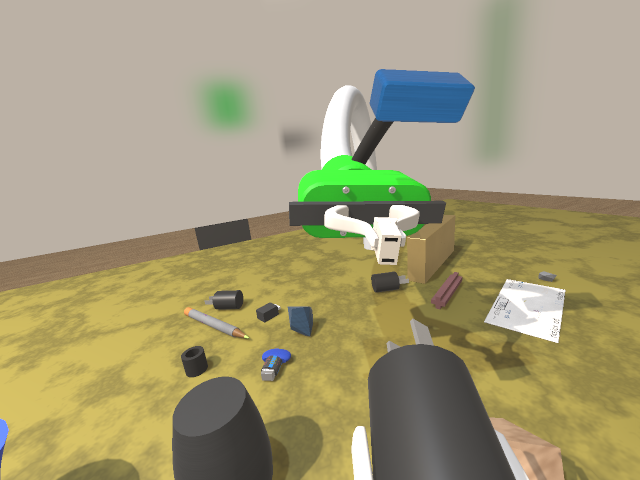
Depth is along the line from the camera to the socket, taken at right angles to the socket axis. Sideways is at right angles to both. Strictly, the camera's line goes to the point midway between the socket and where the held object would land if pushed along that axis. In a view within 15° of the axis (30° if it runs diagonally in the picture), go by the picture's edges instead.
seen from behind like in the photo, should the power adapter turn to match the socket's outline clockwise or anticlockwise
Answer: anticlockwise
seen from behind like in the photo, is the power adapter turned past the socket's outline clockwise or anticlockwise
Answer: clockwise
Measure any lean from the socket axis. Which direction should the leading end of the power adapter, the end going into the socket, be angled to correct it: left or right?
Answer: left
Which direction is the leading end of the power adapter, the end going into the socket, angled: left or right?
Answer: right
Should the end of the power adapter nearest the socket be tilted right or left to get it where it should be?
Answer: left
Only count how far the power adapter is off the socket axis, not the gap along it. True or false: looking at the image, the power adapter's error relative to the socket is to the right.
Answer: False
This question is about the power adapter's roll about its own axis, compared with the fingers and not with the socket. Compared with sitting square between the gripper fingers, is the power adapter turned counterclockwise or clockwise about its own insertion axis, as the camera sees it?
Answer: Clockwise
